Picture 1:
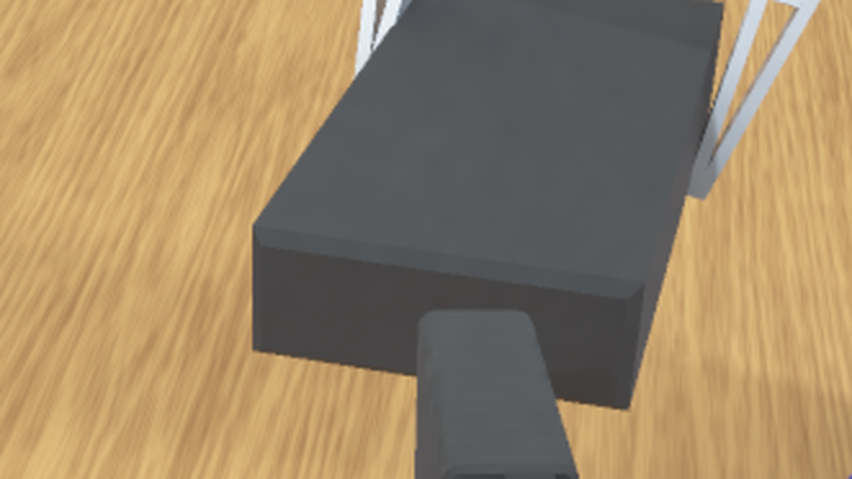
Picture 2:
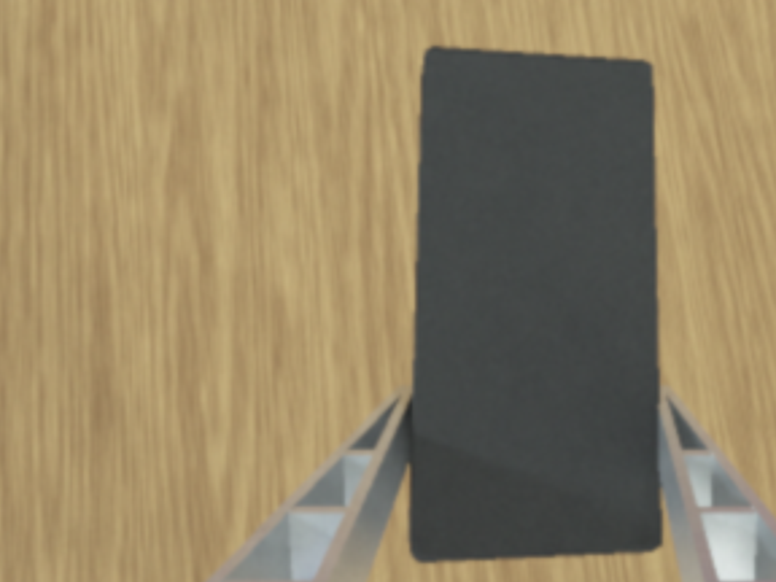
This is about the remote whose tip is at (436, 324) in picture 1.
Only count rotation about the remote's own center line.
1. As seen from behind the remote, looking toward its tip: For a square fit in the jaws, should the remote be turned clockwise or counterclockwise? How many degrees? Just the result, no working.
counterclockwise, 11.4°
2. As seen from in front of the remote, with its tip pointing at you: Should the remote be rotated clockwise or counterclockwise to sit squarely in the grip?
clockwise
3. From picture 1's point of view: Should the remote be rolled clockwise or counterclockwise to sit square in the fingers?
clockwise
